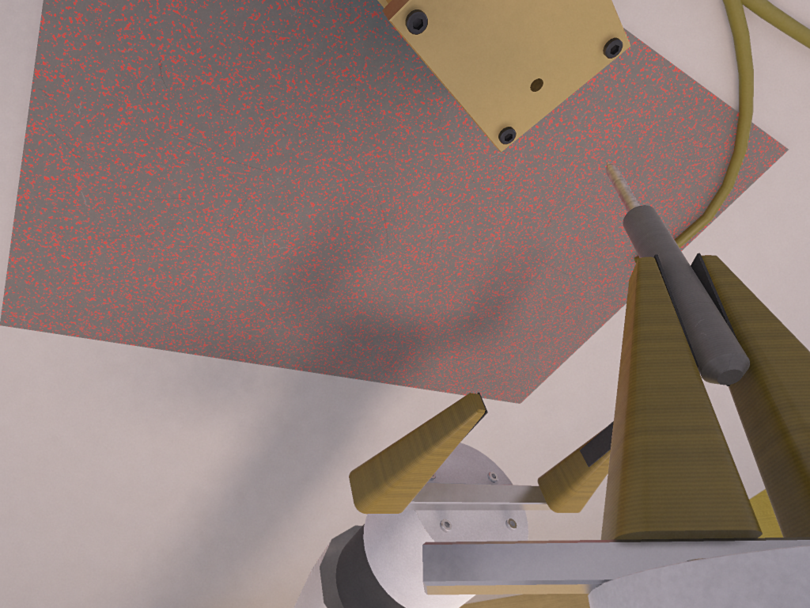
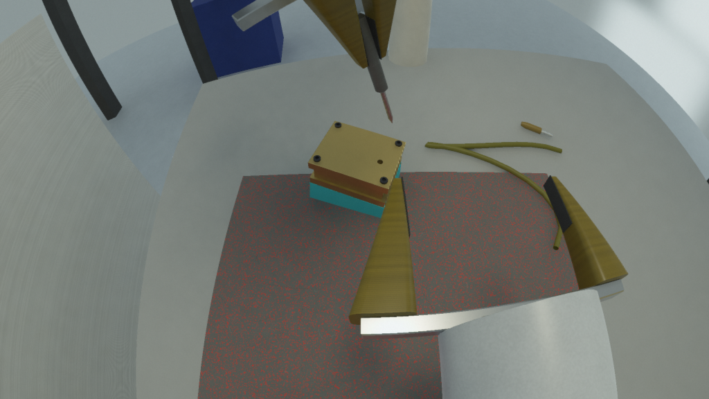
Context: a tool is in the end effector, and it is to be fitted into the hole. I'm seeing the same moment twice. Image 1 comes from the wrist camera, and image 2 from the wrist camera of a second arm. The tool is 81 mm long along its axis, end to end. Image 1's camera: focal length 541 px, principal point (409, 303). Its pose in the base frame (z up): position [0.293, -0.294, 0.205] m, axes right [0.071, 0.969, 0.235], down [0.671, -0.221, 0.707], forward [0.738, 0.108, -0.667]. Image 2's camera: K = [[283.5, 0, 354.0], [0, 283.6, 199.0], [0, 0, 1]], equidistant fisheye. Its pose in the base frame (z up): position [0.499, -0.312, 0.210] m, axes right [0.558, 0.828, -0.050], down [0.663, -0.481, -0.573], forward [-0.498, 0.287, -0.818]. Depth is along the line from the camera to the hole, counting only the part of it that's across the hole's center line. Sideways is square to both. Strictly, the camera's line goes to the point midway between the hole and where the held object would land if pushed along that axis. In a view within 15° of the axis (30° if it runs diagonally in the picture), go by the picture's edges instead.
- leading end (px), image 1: (607, 162)
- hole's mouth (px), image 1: (536, 85)
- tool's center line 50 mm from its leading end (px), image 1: (668, 268)
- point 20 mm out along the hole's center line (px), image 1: (565, 118)
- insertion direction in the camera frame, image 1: [-0.30, -0.75, 0.59]
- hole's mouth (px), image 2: (380, 161)
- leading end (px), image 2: (392, 123)
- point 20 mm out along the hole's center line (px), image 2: (383, 144)
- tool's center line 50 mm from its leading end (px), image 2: (372, 61)
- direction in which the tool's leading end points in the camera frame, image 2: [0.31, 0.51, 0.80]
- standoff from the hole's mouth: 42 mm
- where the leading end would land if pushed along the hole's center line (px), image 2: (384, 162)
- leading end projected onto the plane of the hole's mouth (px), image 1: (543, 88)

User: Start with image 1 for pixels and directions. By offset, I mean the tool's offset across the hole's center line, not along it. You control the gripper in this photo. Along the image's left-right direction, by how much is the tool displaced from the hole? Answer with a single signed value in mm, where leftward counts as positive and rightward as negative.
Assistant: -1 mm

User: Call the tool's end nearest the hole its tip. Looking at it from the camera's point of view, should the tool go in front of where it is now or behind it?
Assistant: front

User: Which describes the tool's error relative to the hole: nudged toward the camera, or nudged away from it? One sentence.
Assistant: It's nudged away from the camera.

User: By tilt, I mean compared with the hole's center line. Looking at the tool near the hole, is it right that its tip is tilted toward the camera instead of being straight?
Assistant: No

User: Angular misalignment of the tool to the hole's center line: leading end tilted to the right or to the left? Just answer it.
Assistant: right

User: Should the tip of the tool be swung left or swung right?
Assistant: It should be swung left.
